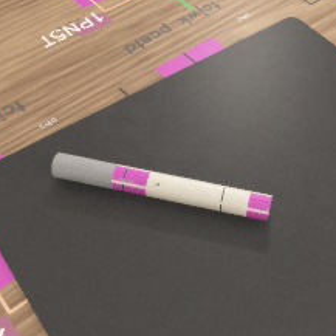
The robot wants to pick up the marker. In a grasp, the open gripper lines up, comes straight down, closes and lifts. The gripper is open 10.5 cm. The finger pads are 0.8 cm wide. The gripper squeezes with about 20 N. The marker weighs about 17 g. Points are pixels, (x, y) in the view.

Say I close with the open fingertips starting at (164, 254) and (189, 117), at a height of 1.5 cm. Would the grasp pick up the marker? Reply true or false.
false
